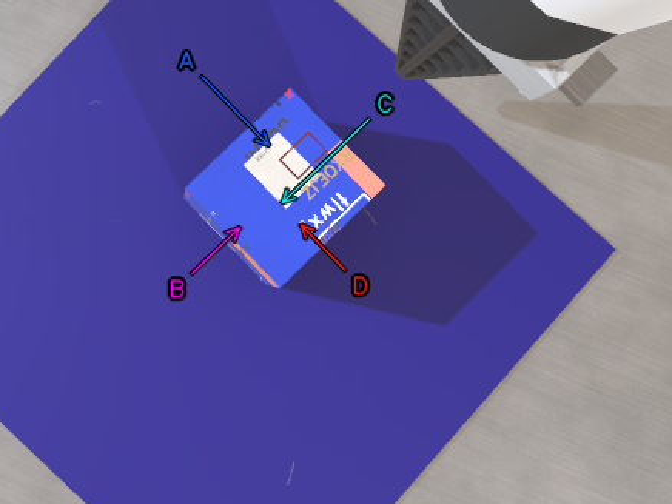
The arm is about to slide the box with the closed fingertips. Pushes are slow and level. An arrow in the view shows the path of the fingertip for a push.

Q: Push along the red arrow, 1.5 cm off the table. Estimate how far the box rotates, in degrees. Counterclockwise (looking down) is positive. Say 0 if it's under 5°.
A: 0
